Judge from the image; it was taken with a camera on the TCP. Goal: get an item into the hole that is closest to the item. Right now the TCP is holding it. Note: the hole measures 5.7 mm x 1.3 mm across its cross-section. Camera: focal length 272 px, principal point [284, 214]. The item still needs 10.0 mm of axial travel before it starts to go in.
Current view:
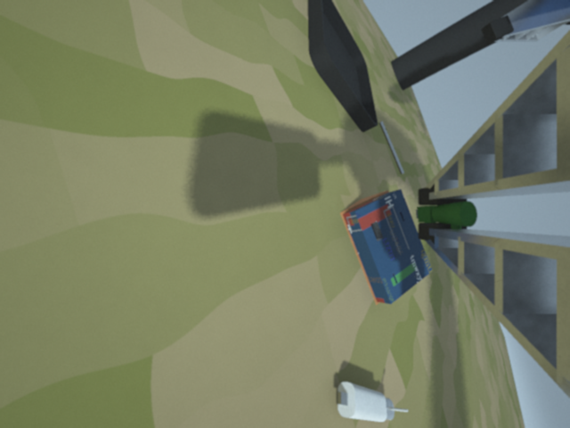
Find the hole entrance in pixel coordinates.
[402, 216]

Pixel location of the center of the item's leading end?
[416, 214]

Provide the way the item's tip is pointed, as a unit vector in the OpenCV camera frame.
[0.00, 0.00, 1.00]

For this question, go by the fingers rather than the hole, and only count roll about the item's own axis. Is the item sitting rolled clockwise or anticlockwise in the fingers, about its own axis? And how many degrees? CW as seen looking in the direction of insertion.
Unclear from this view: somewhere between 4° clockwise and 36° anticlockwise. I'd look again from closer, or from another side.

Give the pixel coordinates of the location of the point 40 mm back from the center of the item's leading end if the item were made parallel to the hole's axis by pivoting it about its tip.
[495, 200]

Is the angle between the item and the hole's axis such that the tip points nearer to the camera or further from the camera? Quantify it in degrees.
further, 28°

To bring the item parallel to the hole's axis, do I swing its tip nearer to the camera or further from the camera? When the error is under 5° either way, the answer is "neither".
nearer

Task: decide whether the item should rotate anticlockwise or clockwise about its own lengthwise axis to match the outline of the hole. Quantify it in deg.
Unclear from this view: somewhere between 0° and 40° anticlockwise. I'd look again from closer, or from another side.

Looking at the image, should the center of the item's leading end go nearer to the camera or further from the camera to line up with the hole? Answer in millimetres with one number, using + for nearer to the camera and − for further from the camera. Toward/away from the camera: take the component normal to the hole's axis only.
0.0

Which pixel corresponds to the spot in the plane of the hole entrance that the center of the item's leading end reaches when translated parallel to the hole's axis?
[402, 216]
